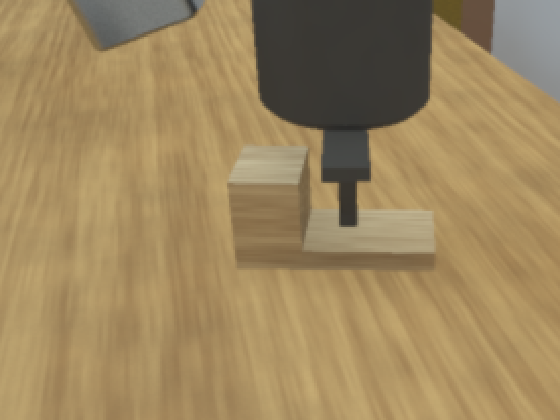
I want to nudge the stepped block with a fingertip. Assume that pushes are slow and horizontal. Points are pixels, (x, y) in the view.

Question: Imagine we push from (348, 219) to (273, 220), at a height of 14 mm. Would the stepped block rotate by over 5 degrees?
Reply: No
